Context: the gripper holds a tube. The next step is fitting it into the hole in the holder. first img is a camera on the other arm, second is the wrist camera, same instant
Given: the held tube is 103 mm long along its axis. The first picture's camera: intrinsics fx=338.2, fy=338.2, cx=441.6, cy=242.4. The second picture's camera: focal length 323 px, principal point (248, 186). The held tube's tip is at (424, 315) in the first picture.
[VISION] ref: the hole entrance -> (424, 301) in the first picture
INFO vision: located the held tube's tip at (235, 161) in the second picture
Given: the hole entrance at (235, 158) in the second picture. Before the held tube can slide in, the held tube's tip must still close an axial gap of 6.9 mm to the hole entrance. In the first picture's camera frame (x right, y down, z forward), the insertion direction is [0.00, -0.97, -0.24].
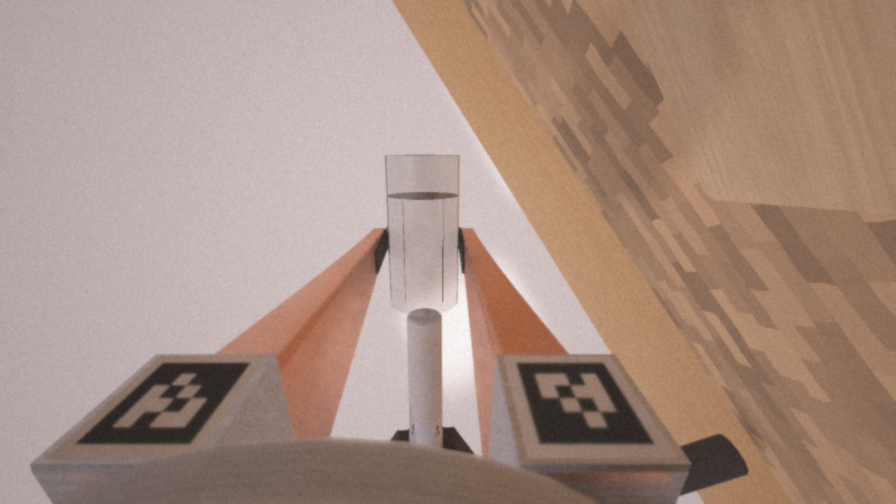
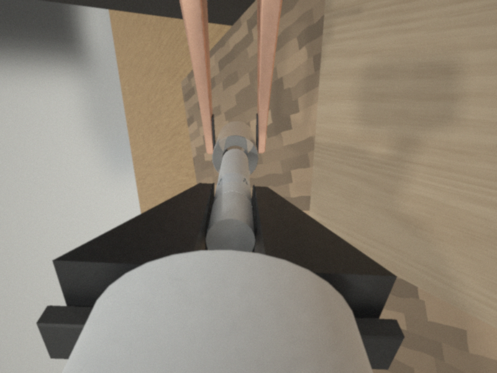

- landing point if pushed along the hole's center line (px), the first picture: (424, 301)
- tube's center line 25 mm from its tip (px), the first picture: (425, 363)
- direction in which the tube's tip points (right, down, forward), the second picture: [-0.02, -0.33, 0.94]
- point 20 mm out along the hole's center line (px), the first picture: (424, 340)
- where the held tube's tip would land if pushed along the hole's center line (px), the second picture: (235, 158)
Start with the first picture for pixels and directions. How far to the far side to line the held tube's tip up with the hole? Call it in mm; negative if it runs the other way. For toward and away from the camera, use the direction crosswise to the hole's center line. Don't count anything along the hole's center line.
0
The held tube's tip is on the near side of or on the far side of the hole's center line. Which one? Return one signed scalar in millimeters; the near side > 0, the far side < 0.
0
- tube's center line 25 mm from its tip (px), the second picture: (234, 172)
